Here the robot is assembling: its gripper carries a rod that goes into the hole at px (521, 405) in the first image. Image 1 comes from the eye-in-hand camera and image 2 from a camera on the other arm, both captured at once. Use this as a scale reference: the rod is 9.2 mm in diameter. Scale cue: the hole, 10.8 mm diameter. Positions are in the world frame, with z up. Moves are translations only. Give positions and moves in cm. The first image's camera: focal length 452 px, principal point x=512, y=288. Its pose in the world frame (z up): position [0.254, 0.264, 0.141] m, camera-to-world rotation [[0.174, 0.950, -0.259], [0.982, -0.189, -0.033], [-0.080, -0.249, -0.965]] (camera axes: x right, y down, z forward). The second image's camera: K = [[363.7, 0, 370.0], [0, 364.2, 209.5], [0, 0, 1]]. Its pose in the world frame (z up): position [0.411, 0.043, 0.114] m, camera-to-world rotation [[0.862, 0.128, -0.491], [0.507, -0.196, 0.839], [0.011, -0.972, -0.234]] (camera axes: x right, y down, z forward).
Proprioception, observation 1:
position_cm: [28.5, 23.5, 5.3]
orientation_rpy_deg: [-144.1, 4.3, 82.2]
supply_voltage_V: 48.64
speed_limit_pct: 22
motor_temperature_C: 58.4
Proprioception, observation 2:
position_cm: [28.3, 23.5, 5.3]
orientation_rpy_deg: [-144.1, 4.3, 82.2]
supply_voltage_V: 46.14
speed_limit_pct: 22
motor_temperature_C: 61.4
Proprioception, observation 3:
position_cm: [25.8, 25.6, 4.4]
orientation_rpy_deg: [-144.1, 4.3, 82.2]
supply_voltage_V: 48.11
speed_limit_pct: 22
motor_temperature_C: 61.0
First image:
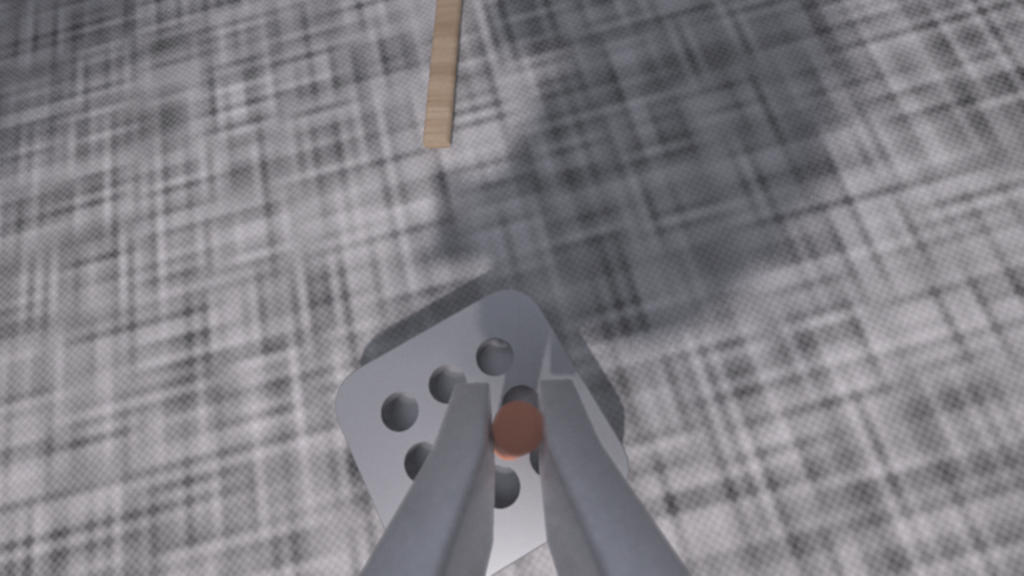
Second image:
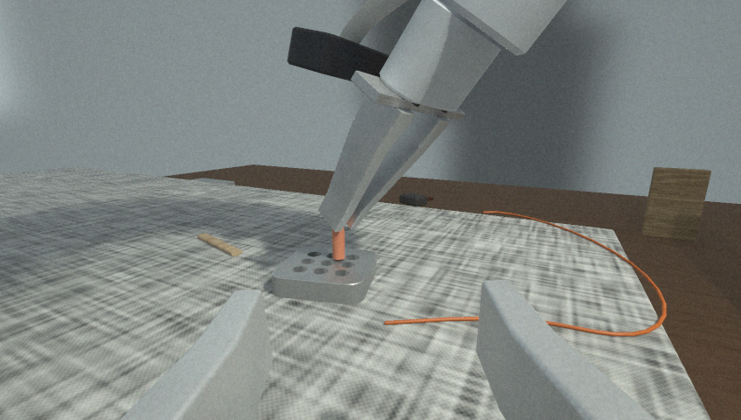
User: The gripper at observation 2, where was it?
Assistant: [28.3, 23.5, 5.3]
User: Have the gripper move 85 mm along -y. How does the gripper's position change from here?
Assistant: [0.0, -8.5, 0.0]
